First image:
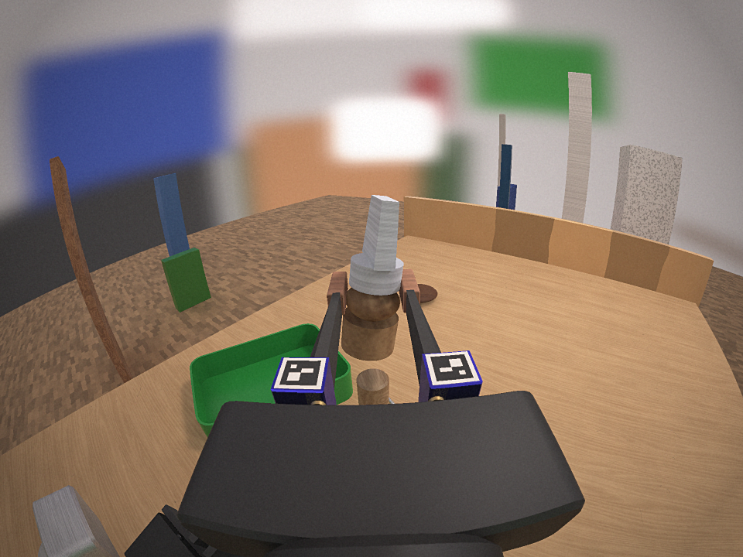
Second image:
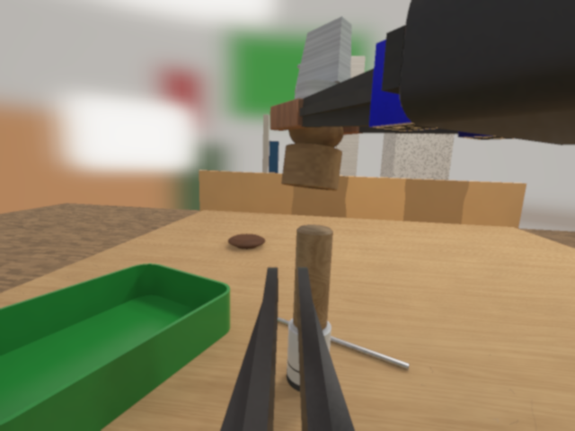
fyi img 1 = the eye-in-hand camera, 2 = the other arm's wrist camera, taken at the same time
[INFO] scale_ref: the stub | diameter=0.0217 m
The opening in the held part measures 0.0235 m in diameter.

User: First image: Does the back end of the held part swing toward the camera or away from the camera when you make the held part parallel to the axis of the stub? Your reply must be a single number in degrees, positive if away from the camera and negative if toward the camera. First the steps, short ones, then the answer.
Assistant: If it were straight, the held part would be seen about 53° from end-on
It's seen about 57° from end-on
Its back end leans 57 - 53 = 4° away from the camera, so its bottom points toward the camera
Answer: -4
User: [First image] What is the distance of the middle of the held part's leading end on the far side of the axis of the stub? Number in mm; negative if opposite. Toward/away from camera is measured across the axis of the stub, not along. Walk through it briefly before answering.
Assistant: The first image: bottom at [367, 345], stub at [372, 377]
The second image: bottom at [309, 187], stub at [314, 228]
Let g be the gap along the axis, d the offset away from the first image's camera, and s the offset to the right in the first image
s ≈ -2.3 mm
In the first image it looks 20.3 mm out along the axis: 0.72 g + 0.69 d + 0.01 s = 20.3
In the second image it looks 23.6 mm out along the axis: 0.97 g + 0.18 d + 0.14 s = 23.6
Solving: g = 23.8 mm, d = 4.6 mm
Answer: +4.6
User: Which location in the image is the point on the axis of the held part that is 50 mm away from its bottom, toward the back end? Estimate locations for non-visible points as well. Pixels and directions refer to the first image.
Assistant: [376, 270]
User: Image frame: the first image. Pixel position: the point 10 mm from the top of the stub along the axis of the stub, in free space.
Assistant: [372, 366]
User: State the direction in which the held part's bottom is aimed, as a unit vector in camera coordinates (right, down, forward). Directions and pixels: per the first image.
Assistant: [-0.10, 0.93, 0.35]
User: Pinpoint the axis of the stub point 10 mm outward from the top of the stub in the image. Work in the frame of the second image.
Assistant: [315, 211]
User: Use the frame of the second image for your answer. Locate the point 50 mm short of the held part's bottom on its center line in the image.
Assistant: [319, 100]
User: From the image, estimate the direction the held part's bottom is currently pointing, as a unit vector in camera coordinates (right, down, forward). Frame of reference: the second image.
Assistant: [-0.12, 0.99, 0.06]
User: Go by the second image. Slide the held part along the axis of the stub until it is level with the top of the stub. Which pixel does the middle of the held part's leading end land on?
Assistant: [307, 226]
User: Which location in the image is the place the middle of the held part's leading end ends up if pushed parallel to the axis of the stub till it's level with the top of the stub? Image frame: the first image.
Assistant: [369, 373]
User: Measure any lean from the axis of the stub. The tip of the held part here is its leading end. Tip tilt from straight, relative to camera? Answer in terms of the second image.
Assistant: 8° toward the camera.
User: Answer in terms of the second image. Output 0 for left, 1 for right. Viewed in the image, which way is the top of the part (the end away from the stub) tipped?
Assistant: 1
